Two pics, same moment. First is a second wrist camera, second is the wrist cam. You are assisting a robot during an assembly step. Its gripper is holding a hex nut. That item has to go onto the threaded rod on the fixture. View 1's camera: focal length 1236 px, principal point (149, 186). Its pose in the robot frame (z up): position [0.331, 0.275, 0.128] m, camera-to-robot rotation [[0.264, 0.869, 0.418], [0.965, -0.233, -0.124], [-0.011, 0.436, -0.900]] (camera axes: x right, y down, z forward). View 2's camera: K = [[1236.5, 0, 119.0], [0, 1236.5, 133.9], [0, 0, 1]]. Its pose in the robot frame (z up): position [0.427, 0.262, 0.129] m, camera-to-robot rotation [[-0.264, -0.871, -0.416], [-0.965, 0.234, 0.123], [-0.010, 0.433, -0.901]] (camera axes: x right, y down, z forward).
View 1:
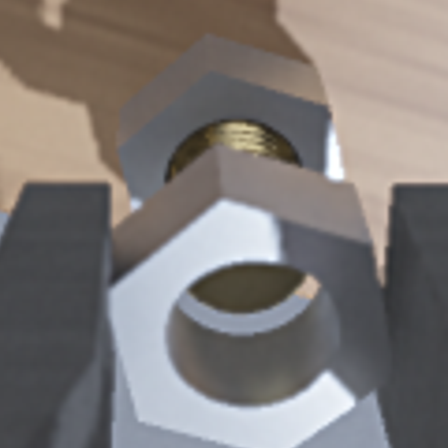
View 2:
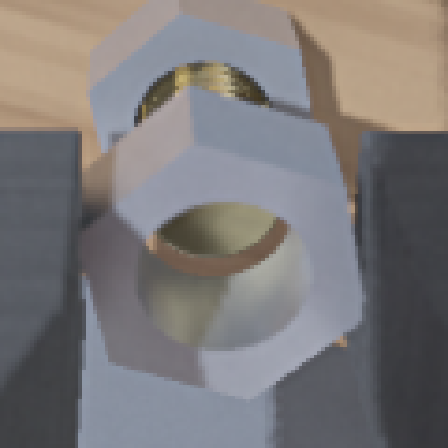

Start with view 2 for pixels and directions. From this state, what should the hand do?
It's lined up and straight, so guide it straight on.

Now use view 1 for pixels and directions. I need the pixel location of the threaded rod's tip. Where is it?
(243, 256)

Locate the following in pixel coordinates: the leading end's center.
(243, 266)

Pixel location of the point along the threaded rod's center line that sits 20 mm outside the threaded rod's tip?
(260, 403)

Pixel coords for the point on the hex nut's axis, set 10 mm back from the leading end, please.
(251, 334)

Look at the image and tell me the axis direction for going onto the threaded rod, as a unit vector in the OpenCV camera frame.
[0.01, -0.44, 0.90]

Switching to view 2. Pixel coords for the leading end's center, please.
(214, 208)

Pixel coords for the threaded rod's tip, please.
(213, 198)

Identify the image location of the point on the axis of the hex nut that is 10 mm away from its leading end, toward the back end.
(223, 277)

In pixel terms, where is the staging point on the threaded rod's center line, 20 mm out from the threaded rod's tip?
(230, 344)

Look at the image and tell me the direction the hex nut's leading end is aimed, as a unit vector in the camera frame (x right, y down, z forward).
[0.01, -0.43, 0.90]

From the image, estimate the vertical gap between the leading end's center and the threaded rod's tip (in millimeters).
1.7 mm

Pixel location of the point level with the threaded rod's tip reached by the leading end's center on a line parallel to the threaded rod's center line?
(213, 198)

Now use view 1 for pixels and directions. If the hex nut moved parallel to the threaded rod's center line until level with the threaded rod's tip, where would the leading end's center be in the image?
(242, 256)
